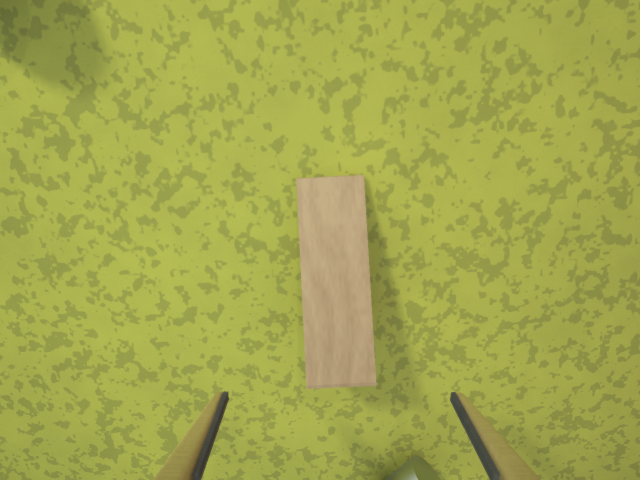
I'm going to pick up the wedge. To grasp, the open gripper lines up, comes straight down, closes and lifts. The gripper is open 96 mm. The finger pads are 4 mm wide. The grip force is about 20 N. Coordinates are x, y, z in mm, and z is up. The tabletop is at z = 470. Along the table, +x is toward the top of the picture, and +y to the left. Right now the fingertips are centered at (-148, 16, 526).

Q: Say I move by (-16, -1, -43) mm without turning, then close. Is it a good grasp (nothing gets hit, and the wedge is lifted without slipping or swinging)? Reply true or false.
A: false
